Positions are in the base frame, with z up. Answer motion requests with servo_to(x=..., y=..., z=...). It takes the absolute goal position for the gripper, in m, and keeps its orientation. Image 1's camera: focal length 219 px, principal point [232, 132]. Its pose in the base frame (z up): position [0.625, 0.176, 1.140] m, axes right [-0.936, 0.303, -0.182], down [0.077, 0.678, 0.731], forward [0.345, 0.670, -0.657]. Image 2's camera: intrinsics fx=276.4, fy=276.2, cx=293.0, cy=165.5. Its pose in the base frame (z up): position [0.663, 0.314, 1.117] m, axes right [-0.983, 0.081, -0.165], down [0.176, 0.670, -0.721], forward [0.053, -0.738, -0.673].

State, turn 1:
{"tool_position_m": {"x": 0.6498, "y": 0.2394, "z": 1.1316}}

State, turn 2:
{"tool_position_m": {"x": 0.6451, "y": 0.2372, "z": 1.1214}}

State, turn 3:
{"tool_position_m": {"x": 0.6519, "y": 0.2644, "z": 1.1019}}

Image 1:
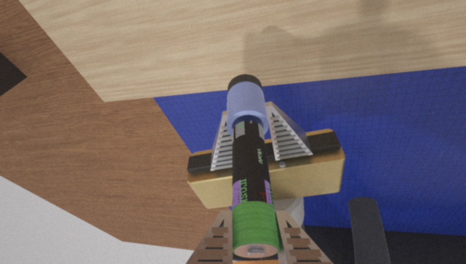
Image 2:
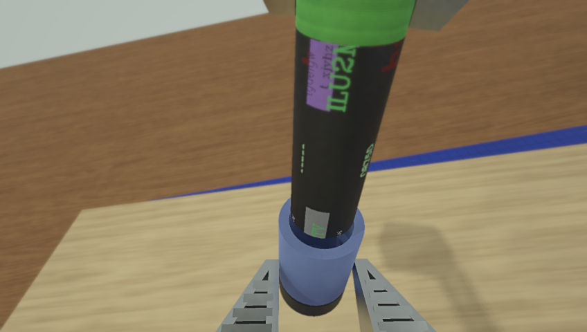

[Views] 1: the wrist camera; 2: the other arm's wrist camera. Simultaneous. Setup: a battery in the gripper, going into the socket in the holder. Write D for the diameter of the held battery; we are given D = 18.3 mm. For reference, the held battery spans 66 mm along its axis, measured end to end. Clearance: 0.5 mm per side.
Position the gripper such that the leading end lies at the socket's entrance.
servo_to(x=0.6525, y=0.2644, z=1.0980)
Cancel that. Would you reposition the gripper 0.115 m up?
servo_to(x=0.6519, y=0.2644, z=1.2169)
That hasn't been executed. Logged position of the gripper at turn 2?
{"x": 0.6451, "y": 0.2372, "z": 1.1214}
